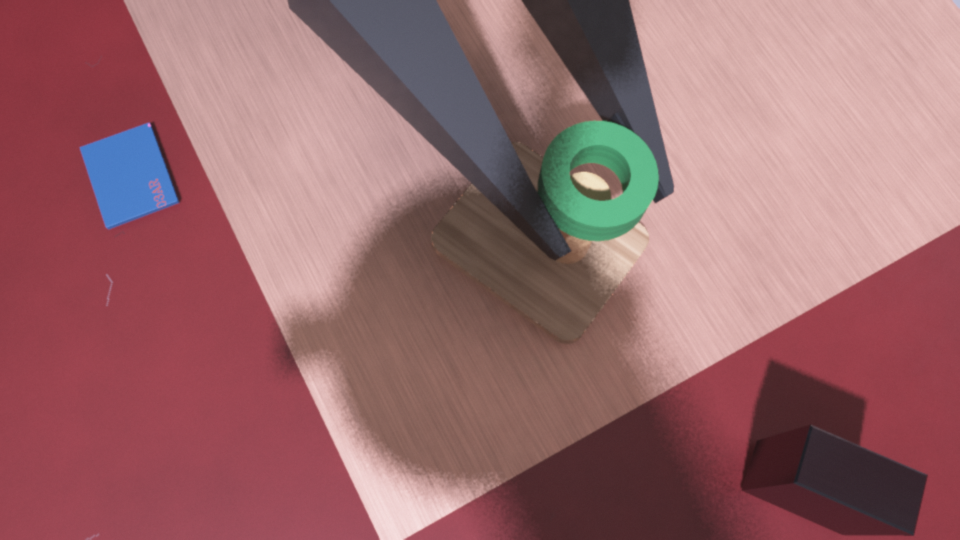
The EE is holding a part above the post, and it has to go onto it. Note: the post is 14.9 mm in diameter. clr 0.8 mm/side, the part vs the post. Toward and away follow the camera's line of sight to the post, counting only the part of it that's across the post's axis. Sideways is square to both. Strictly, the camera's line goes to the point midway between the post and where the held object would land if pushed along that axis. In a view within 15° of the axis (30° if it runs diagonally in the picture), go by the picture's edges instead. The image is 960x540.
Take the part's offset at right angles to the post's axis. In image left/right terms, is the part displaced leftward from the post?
No
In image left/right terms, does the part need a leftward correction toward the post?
Yes
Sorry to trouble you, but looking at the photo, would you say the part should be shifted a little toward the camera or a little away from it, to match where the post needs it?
toward
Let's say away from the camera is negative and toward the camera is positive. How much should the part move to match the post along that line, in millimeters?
+1 mm
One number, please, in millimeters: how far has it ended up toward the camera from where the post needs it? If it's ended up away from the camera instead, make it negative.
-1 mm
